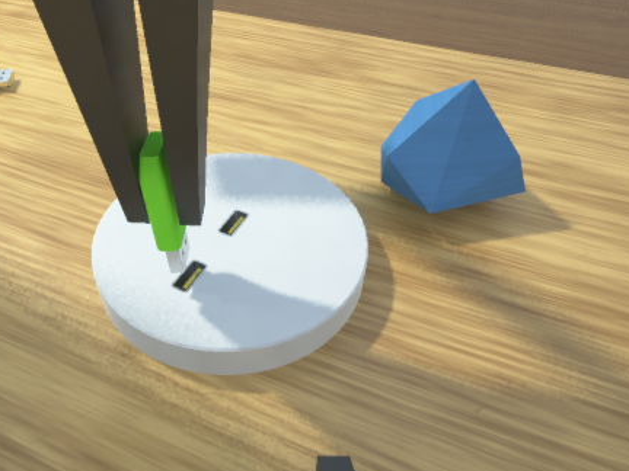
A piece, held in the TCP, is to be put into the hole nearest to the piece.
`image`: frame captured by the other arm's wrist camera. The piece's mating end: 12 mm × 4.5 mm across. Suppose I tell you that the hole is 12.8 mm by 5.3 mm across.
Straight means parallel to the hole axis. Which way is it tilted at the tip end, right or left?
right
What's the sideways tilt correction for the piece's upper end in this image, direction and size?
Right, 3°
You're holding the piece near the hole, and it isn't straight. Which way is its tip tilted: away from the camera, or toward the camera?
toward
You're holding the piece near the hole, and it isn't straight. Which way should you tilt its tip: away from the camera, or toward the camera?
away
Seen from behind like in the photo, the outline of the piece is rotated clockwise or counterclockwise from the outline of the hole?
counterclockwise
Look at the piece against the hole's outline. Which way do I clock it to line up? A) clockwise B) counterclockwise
A
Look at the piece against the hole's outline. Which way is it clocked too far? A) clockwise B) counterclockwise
B
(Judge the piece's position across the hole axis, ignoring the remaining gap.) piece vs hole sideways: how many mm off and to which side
2.3 mm, left
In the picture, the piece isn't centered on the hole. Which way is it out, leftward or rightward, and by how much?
Leftward, 2.3 mm
